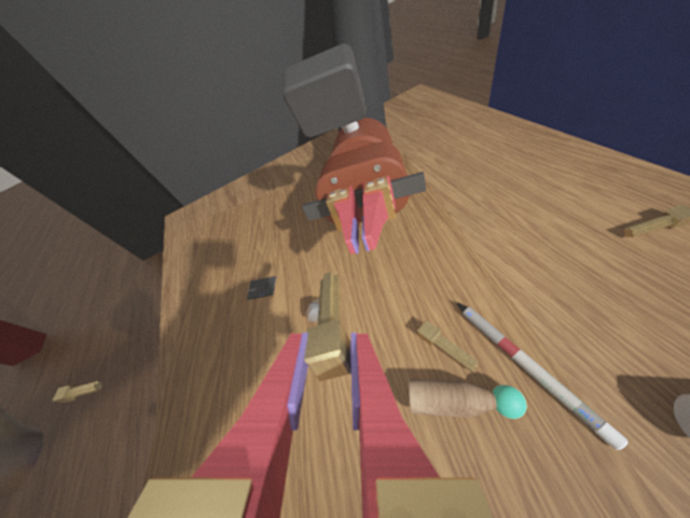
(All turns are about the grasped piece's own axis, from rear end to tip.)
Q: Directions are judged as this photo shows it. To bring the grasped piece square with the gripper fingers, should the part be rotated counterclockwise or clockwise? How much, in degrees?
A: Clockwise, 19.3°
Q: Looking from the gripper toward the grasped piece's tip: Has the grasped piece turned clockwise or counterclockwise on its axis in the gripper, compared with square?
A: Counterclockwise
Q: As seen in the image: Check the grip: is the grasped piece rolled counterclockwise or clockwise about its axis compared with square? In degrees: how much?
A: Counterclockwise, 19.3°
